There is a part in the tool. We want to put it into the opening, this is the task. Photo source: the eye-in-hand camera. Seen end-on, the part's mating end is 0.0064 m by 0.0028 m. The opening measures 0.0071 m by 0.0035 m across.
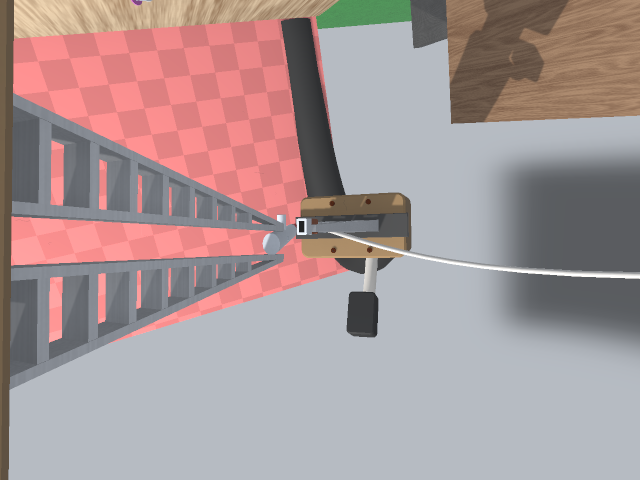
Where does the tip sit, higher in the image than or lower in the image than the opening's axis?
Lower
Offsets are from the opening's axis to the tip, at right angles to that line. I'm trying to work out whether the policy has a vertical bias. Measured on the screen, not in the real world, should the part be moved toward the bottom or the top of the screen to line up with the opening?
Top
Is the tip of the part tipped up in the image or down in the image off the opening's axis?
Up
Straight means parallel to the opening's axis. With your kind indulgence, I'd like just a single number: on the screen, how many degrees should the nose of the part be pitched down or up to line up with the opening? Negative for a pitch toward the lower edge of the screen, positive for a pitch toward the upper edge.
-6°
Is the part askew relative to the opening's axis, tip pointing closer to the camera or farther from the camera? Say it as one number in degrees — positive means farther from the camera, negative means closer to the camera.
11
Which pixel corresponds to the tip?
(294, 229)
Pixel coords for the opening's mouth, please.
(301, 226)
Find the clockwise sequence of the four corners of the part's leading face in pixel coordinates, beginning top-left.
(291, 223), (296, 223), (296, 234), (291, 234)
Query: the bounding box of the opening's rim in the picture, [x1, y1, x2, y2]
[298, 220, 304, 232]
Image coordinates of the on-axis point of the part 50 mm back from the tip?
(276, 241)
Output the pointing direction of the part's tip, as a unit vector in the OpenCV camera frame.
[0.10, -0.13, 0.99]
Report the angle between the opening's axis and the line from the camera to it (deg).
20 degrees
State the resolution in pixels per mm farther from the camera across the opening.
1.6
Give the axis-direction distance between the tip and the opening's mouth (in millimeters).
11 mm
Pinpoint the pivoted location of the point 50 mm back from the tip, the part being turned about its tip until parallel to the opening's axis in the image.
(255, 231)
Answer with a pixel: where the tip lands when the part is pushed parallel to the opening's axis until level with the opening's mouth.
(300, 228)
